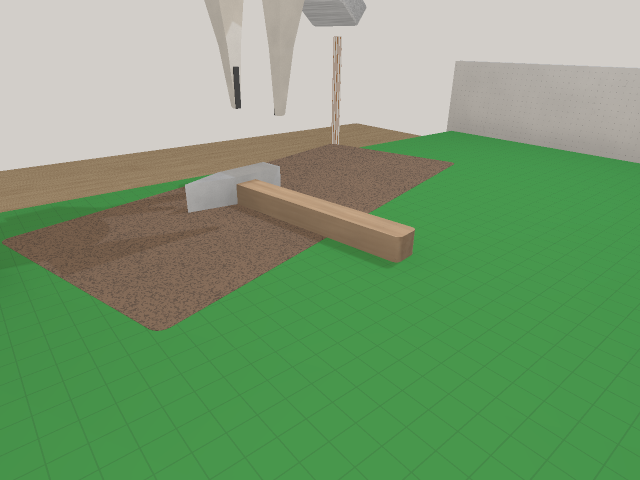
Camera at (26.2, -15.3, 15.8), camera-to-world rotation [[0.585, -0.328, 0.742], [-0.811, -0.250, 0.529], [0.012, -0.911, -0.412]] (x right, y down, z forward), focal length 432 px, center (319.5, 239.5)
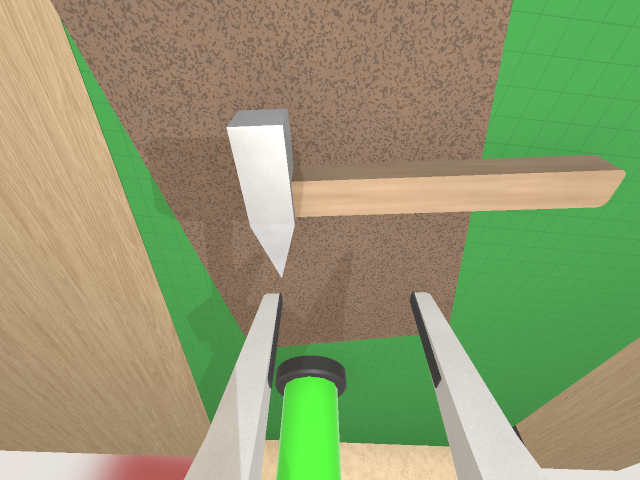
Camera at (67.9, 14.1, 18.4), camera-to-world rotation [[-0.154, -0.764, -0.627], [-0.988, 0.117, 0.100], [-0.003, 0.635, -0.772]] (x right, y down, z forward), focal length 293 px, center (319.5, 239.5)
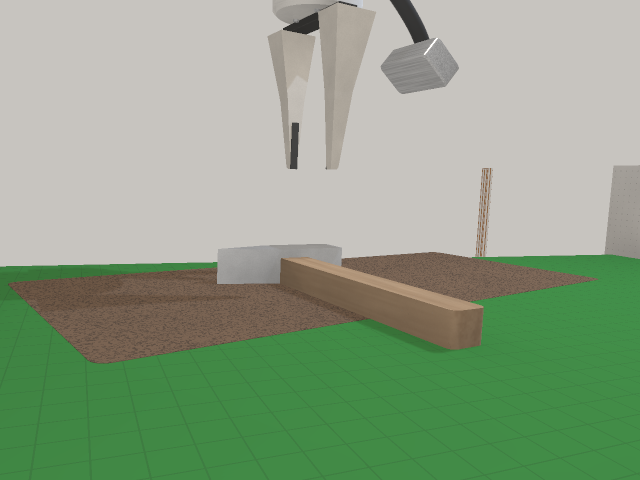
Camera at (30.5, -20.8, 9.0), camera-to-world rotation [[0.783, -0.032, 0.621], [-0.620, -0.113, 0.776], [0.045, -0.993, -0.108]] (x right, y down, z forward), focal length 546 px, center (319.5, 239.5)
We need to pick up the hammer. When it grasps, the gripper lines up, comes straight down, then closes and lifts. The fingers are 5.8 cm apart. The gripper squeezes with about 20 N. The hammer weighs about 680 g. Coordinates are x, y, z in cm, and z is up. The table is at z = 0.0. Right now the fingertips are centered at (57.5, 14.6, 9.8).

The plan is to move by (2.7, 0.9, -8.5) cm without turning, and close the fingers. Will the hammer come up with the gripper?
No

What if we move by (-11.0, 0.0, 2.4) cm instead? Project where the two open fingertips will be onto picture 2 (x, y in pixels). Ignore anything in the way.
(319, 439) and (412, 438)

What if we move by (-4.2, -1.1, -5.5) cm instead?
(320, 271) and (405, 270)

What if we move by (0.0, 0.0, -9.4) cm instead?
(295, 191) and (378, 190)

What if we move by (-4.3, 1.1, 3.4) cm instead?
(273, 418) and (401, 418)
